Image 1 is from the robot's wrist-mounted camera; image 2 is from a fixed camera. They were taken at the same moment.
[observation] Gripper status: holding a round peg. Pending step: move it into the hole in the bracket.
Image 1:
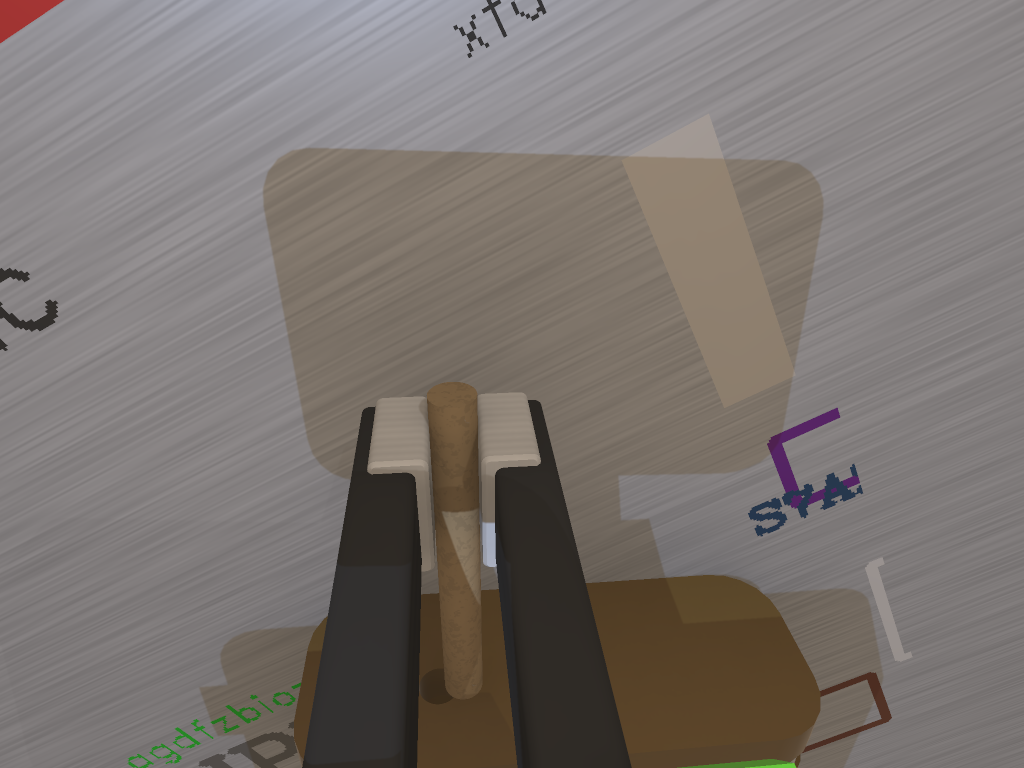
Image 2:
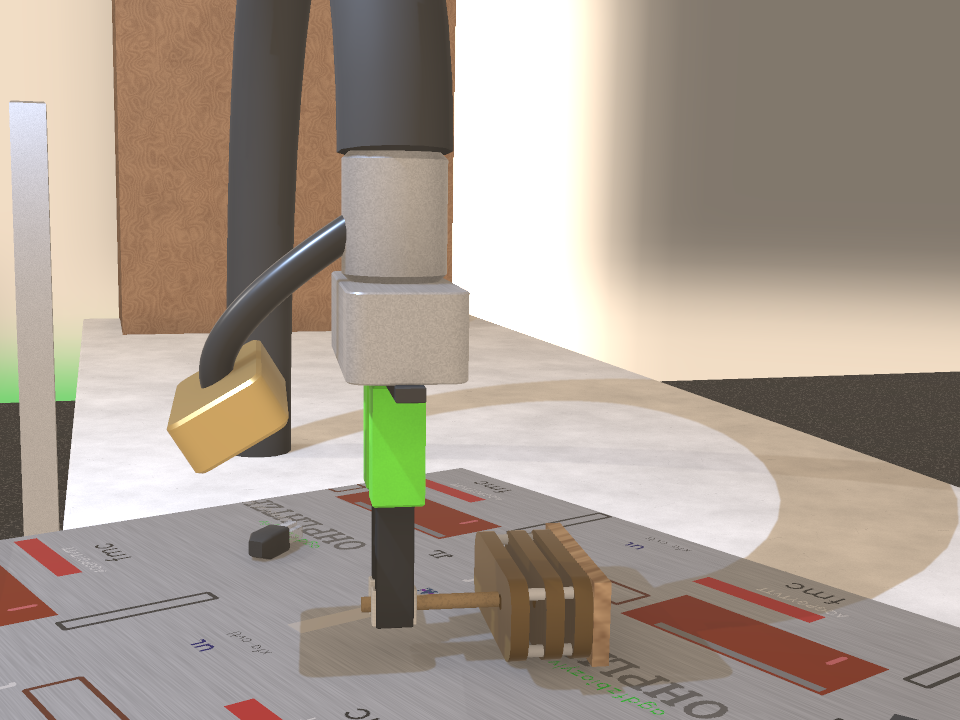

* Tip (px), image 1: (463, 682)
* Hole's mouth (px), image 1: (439, 685)
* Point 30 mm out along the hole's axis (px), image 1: (430, 560)
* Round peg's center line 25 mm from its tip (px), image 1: (459, 580)
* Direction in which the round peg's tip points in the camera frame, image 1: [-0.01, 0.86, 0.51]
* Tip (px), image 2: (497, 599)
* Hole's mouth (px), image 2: (500, 602)
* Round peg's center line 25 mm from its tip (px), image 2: (440, 601)
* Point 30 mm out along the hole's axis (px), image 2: (431, 604)
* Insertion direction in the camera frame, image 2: [0.98, -0.01, 0.17]
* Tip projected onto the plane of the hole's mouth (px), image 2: (498, 599)
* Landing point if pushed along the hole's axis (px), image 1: (463, 682)
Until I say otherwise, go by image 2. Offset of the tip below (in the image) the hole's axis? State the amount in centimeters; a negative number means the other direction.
-0.13
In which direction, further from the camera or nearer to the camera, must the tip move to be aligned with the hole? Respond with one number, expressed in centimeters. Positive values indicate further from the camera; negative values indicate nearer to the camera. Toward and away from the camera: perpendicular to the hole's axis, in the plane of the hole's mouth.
-0.41
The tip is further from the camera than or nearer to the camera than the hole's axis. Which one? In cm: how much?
0.41 cm further
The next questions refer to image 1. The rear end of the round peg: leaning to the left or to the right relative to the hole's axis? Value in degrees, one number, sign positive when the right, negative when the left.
0.0
